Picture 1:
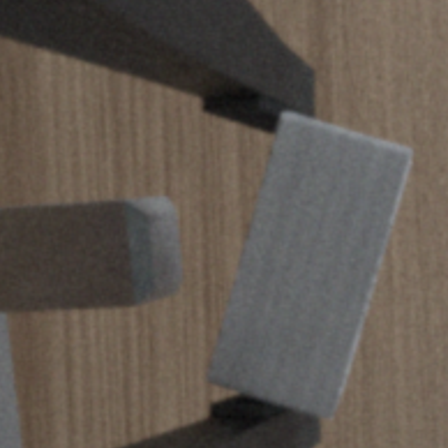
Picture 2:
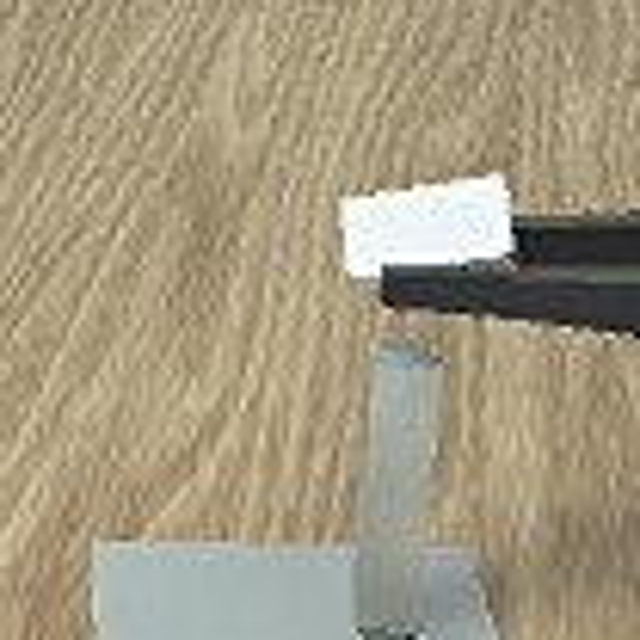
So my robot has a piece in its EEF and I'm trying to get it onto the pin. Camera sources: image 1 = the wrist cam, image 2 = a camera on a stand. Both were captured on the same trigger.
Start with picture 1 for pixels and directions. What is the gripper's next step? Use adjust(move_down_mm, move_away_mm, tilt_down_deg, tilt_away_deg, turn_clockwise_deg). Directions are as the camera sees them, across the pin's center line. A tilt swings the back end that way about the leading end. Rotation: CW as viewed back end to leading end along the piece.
adjust(-0.3, 4.6, -20, -12, -5)

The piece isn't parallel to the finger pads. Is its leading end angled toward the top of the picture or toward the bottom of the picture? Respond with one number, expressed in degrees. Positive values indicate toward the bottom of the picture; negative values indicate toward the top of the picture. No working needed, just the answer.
-17

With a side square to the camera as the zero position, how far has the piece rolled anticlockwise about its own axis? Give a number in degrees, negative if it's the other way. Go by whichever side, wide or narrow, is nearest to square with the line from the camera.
3
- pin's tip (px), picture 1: (166, 248)
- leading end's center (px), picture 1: (260, 245)
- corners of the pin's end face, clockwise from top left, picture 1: (148, 214), (176, 211), (183, 280), (155, 288)
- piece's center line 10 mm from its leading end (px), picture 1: (339, 269)
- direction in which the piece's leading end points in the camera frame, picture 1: [-0.96, -0.29, -0.01]
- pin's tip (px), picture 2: (404, 344)
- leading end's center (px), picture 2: (433, 272)
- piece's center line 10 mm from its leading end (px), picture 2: (425, 219)
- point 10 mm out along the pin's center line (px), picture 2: (407, 293)
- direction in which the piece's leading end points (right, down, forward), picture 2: [0.15, 0.98, 0.11]
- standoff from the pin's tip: 14.0 mm
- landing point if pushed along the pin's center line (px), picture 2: (428, 345)
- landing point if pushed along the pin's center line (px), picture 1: (151, 252)
